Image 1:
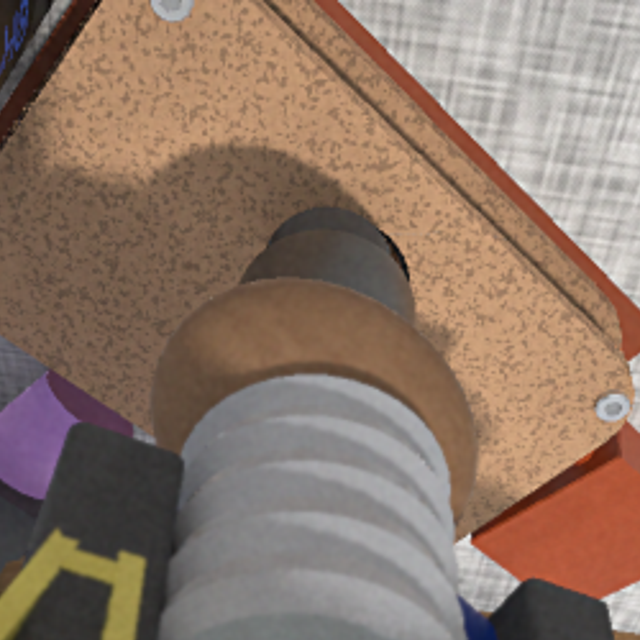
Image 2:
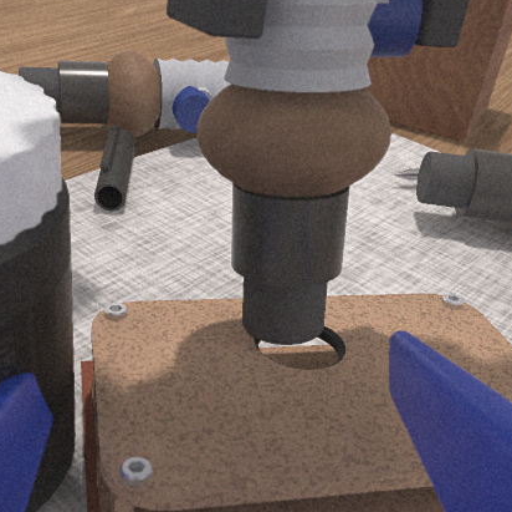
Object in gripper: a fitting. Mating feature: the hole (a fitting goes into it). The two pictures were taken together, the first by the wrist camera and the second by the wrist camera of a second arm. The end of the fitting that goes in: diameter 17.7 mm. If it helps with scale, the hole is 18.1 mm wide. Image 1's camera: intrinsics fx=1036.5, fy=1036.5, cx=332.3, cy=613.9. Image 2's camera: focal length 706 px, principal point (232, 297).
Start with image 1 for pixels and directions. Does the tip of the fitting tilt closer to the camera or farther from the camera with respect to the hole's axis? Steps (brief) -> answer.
If it were straight, the fitting would be seen about 31° from end-on
It's seen about 25° from end-on
Its rear end leans 31 - 25 = 6° closer to the camera, so its tip points farther from the camera
Answer: Farther

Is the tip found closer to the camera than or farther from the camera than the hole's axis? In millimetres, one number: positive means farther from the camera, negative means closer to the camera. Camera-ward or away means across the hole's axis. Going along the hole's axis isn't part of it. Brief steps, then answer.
Image 1: tip at (327, 269), hole at (338, 284)
Image 2: tip at (282, 326), hole at (299, 342)
Let g be the gap along the axis, d the offset away from image 1's camera, and s the offset to the right in image 1
s ≈ -1.6 mm
In image 1 it looks -1.8 mm out along the axis: 0.52 g + 0.85 d + 0.01 s = -1.8
In image 2 it looks 2.9 mm out along the axis: 0.84 g - 0.27 d + 0.46 s = 2.9
Solving: g = 3.1 mm, d = -4.0 mm
Answer: -4.0
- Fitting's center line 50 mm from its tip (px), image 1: (313, 488)
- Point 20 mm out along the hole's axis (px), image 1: (331, 369)
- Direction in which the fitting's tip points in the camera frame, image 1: [0.03, -0.68, 0.73]
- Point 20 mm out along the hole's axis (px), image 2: (313, 260)
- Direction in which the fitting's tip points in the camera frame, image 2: [-0.02, 0.90, 0.43]
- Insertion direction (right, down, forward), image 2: [-0.09, 0.86, 0.49]
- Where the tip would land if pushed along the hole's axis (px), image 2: (281, 337)
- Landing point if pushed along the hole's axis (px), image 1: (329, 257)
